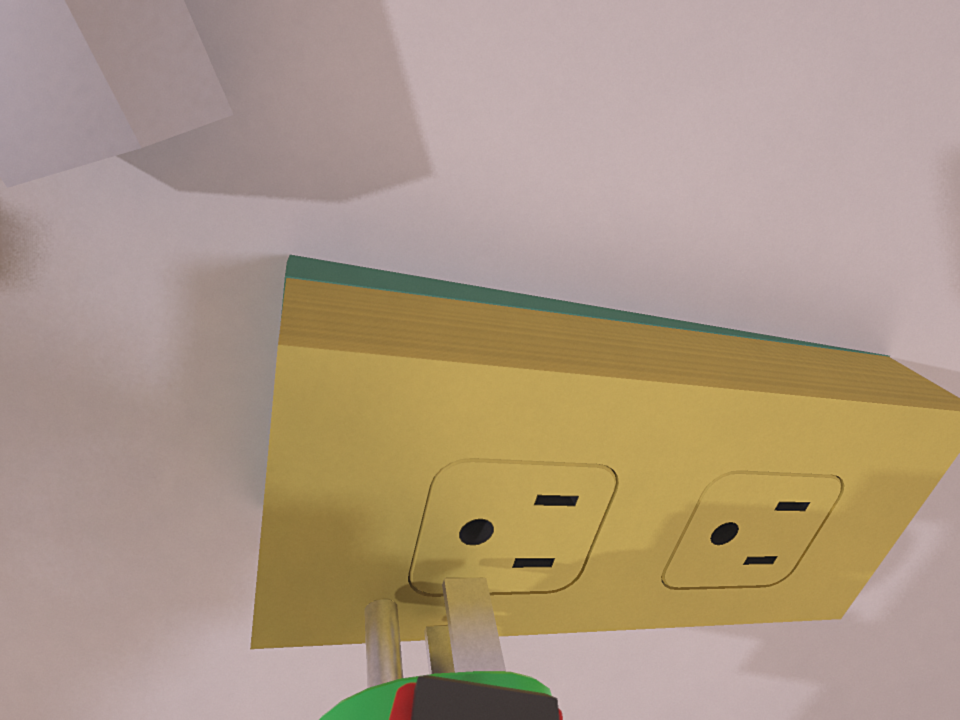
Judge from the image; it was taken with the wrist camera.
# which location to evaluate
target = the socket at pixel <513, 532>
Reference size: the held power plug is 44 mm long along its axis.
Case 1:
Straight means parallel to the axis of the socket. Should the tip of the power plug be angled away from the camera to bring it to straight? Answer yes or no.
yes
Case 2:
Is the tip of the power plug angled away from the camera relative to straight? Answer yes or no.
no
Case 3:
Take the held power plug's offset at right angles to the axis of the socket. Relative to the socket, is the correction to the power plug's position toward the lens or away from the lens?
Toward the lens
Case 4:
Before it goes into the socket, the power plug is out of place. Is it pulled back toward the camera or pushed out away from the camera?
Pushed out
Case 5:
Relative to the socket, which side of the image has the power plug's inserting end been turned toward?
Right
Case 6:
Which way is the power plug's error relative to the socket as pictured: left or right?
Left
